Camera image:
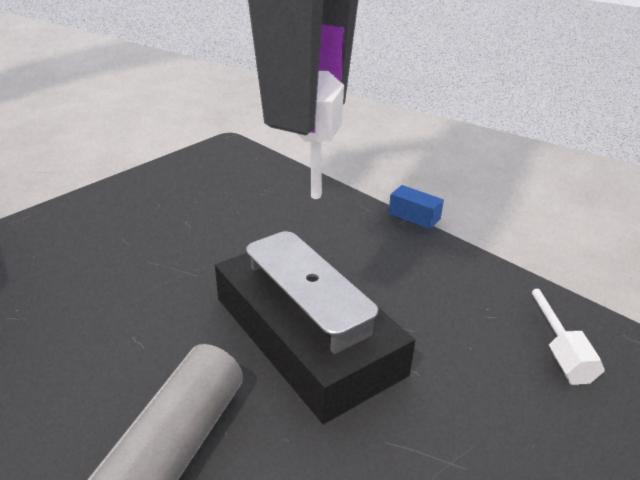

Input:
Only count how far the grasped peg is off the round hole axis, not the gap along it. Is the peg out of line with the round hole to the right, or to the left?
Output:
right
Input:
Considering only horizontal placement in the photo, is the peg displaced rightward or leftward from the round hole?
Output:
It's displaced rightward.
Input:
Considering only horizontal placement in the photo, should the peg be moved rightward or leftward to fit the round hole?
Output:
It should be moved leftward.
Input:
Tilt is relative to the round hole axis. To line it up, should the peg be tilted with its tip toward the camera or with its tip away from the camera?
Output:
Tilt it 18° with its tip toward the camera.
